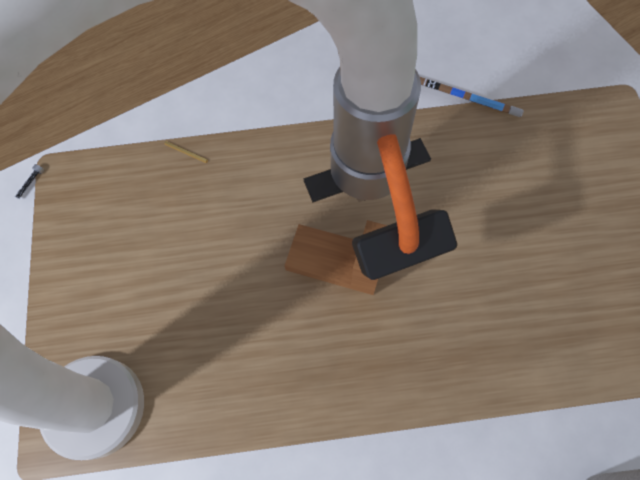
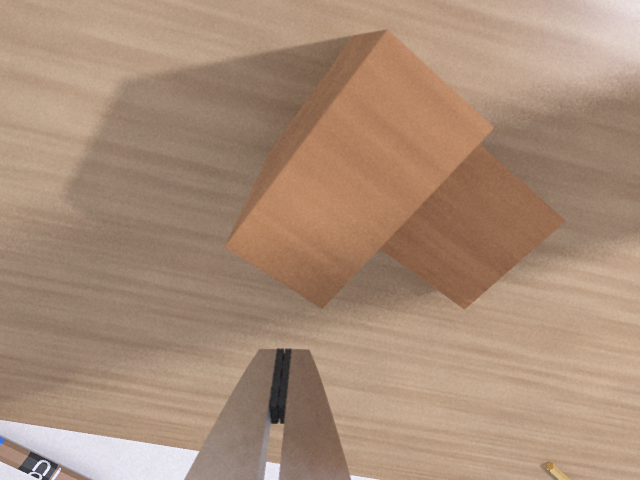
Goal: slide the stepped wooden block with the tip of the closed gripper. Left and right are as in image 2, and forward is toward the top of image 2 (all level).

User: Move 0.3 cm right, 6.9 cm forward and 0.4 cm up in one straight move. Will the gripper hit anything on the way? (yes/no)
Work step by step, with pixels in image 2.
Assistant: Path of the gripper's tip: [284, 356] to [282, 95]
Height above the table: 5.4 cm to 5.9 cm
After 2.7 cm, a finger hits the stepped wooden block at [322, 306].
Answer: yes

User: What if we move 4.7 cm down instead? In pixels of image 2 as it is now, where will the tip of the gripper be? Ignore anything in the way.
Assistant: [295, 269]
